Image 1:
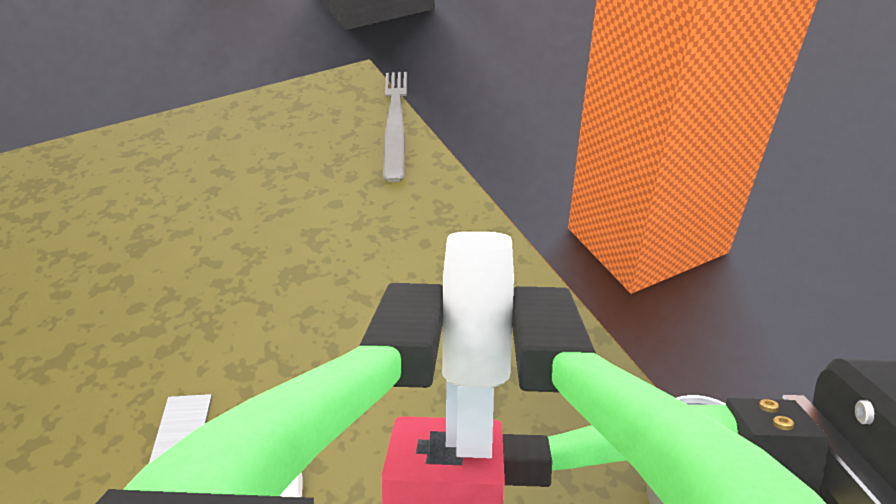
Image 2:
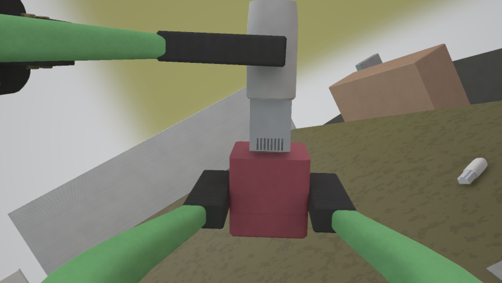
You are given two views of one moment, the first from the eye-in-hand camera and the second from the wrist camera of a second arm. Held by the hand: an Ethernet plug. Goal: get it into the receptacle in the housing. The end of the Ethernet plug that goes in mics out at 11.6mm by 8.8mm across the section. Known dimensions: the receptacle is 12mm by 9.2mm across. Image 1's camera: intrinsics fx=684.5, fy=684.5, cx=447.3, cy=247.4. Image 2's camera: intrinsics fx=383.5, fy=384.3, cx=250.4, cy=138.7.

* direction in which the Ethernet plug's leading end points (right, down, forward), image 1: [-0.01, 0.96, 0.26]
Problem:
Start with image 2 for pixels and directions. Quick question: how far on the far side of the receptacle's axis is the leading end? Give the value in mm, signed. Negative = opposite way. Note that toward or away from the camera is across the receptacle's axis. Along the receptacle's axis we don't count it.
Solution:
-5.6
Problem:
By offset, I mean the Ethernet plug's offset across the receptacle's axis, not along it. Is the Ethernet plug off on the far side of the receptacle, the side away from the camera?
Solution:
No
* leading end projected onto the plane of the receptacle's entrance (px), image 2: [269, 154]
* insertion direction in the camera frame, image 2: [-0.01, 0.98, 0.21]
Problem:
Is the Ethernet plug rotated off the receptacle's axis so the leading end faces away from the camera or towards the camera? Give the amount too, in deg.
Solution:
towards, 0.1°
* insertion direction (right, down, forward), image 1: [-0.01, 0.96, 0.26]
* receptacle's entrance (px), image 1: [445, 447]
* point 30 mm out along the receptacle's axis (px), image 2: [272, 49]
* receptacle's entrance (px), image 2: [269, 149]
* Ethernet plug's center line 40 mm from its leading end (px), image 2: [273, 5]
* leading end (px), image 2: [269, 149]
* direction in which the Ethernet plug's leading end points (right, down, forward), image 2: [-0.01, 0.98, 0.21]
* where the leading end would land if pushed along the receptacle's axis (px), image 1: [474, 448]
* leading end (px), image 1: [474, 441]
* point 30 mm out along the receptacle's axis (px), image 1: [447, 303]
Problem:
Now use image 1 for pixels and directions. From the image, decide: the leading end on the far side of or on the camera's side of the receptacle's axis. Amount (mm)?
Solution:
camera's side, 0.2 mm
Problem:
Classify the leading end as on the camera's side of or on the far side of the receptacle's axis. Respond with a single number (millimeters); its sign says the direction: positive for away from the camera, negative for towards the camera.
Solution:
-0.2
